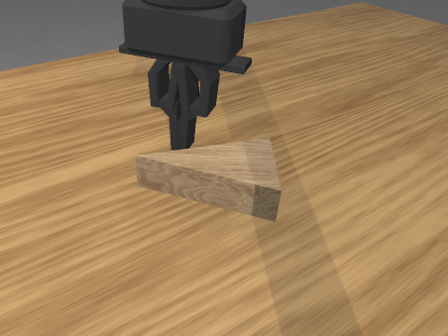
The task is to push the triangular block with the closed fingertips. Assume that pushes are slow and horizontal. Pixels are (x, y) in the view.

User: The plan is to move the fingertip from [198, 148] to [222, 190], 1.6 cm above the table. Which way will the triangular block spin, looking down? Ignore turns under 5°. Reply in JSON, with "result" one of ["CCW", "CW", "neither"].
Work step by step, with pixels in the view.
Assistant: In the view, it goes mostly down.
The center of mass is at [227, 175].
The push's line passes left of the center of mass.
Pushing down, left of the center of mass, turns it counterclockwise.
Answer: {"result": "CCW"}
